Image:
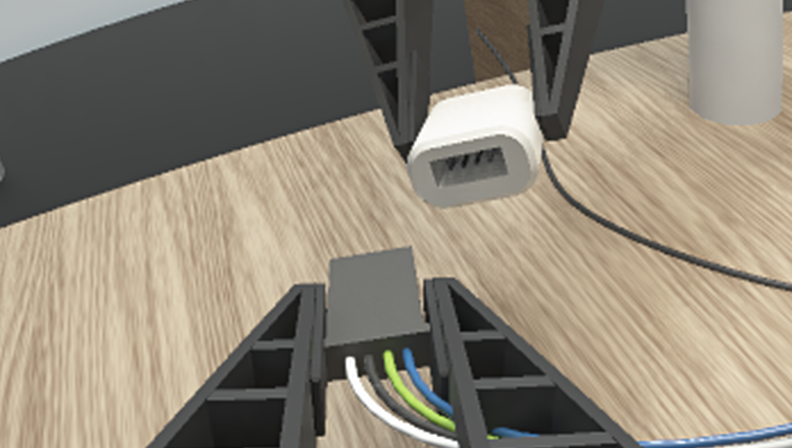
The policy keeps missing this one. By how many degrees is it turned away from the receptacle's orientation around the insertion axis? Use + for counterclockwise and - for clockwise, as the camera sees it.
-9°
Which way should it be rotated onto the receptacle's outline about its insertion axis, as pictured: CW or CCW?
CCW
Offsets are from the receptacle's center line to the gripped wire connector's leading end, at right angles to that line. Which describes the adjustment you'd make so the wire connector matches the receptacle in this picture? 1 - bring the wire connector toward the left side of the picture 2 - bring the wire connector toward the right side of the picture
2
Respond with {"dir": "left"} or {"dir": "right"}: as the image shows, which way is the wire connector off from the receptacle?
{"dir": "left"}
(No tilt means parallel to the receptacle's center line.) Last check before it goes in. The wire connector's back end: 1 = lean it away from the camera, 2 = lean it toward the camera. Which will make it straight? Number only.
1
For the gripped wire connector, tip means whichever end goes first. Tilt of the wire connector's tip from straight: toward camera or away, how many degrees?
Away, 10°
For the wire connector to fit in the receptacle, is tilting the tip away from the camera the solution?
No
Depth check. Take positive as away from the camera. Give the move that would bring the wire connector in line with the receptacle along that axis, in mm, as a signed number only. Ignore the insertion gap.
-7.7
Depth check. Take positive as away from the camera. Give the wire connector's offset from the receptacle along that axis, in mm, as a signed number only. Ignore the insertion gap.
+7.7
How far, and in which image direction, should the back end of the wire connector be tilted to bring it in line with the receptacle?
13° to the left
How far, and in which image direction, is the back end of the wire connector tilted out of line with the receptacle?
13° to the right
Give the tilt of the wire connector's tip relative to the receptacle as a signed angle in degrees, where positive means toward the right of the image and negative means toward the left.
-13°
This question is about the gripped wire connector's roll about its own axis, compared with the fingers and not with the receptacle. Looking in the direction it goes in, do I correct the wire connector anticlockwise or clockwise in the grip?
clockwise
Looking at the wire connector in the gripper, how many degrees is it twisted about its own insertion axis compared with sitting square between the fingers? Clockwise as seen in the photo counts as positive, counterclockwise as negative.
-7°
